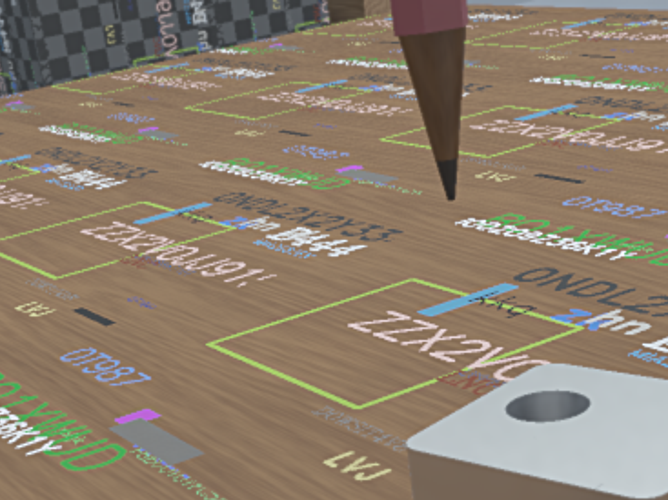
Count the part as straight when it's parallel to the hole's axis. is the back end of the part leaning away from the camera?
yes

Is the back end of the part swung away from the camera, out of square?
Yes

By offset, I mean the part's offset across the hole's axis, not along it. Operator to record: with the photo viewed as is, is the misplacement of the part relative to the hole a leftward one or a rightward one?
Leftward

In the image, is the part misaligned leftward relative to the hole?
Yes

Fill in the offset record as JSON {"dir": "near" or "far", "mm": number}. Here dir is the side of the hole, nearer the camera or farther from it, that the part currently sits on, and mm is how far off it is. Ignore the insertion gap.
{"dir": "near", "mm": 7.0}

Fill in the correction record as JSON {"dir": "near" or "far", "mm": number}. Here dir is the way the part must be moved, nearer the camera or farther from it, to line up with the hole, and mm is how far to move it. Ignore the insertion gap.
{"dir": "far", "mm": 7.0}
